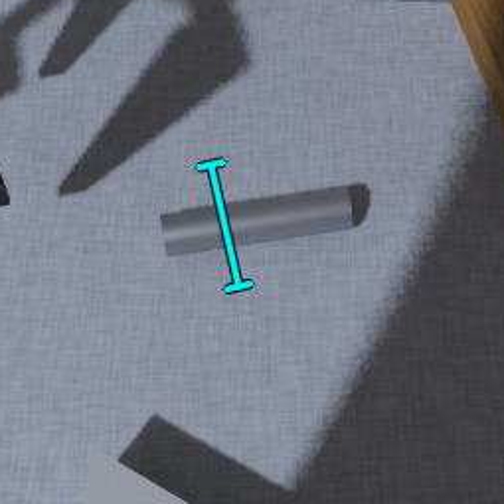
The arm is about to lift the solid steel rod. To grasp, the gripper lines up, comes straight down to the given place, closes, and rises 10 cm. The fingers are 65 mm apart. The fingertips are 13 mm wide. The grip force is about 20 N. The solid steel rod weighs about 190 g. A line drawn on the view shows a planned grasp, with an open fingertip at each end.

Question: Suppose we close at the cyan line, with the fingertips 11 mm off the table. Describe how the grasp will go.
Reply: It's held firmly, and lifts cleanly.
